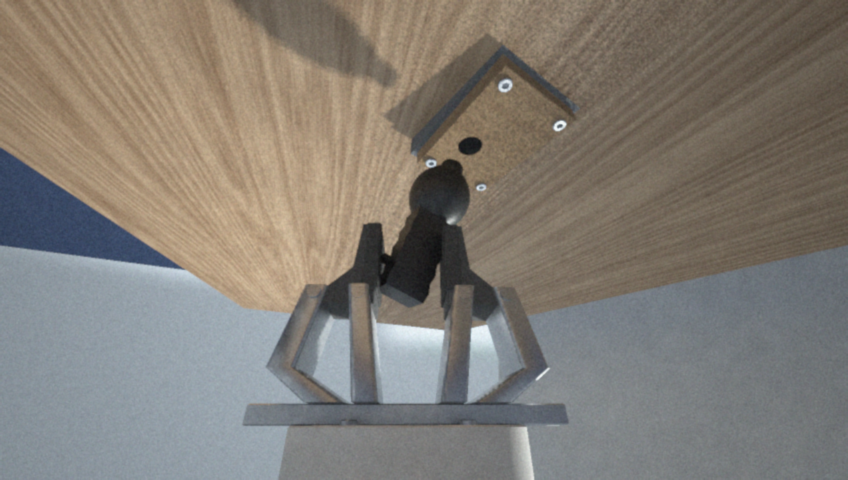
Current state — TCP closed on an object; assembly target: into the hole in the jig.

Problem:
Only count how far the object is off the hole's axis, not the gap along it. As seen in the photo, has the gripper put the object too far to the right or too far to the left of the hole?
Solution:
It has put it too far to the left.
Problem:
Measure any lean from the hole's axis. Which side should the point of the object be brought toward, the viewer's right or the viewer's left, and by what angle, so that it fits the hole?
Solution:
The viewer's left, 19.9°
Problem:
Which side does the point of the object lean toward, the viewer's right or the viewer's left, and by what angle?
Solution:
The viewer's right, 19.9°
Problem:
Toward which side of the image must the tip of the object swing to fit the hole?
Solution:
Left
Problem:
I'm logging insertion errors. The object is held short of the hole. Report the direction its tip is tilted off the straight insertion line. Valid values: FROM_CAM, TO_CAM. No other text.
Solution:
FROM_CAM
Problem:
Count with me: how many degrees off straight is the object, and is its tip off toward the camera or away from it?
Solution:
4.7 degrees, away from the camera.
